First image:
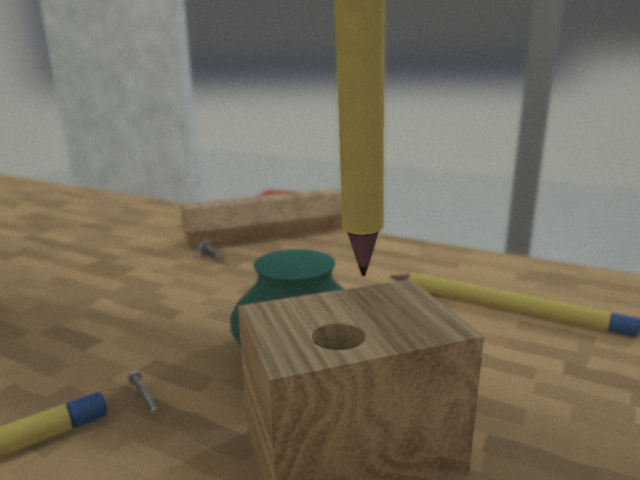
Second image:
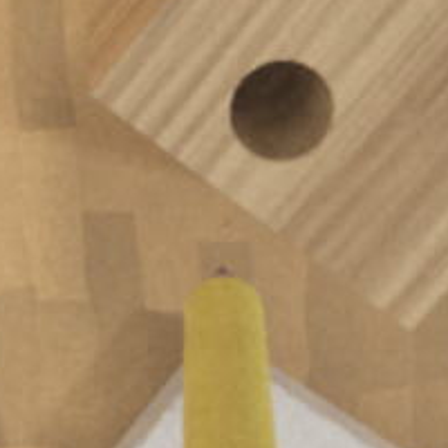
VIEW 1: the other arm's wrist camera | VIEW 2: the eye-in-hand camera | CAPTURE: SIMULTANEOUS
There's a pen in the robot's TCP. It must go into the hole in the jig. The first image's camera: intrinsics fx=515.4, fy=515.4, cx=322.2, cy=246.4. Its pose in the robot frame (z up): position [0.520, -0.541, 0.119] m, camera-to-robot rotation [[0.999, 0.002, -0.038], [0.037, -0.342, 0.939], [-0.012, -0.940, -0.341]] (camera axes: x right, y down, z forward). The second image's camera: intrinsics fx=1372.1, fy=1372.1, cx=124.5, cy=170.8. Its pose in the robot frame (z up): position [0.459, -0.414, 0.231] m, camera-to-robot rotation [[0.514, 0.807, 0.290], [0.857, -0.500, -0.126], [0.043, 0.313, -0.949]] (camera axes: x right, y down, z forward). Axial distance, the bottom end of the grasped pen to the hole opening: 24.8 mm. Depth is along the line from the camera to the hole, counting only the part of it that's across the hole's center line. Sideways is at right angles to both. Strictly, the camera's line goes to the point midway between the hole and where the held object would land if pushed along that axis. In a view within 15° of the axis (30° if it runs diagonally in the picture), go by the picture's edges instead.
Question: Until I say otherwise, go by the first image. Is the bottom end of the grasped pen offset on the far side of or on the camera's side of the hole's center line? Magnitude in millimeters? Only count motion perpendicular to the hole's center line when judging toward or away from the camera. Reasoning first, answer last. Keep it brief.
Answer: The first image: leading end at (363, 275), hole at (338, 335)
The second image: leading end at (221, 270), hole at (281, 111)
Let g be the gap along the axis, d the offset away from the first image's camera, and s the offset to the right in the first image
s ≈ 6.2 mm
In the first image it looks 13.5 mm out along the axis: 0.87 g + 0.5 d - 0.01 s = 13.5
In the second image it looks -16.2 mm across the axis (right is positive): 1.0 d = -16.2
Solving: g = 24.9 mm, d = -16.2 mm
Answer: 16.2 mm to the camera's side
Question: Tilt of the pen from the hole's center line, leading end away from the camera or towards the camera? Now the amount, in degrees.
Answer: 5° away
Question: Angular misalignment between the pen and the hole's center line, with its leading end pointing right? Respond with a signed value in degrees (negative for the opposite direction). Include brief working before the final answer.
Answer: Leading end at (363, 275)
50 mm back along its center line: (360, 41)
If it were straight, that would be at (367, 40)
The difference has a component of 7.7 px left
At about 5.23 px/mm, that's 7.7 / 5.23 = 1.5 mm
Its rear end leans asin(1.5 / 50) = 2° that way, so its leading end points right
Answer: +2
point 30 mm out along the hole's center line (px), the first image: (337, 231)
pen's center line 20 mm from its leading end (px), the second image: (224, 341)
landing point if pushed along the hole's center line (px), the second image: (202, 203)
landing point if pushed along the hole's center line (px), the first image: (361, 368)
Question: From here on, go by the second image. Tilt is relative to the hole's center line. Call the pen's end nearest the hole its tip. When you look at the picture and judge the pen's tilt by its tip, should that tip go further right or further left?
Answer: The tip should go further left.
